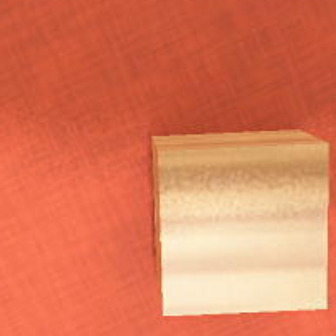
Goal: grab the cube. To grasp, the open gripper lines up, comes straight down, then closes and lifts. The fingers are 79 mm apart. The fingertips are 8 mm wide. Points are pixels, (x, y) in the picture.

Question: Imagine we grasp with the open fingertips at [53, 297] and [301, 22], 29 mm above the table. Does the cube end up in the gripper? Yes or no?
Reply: No
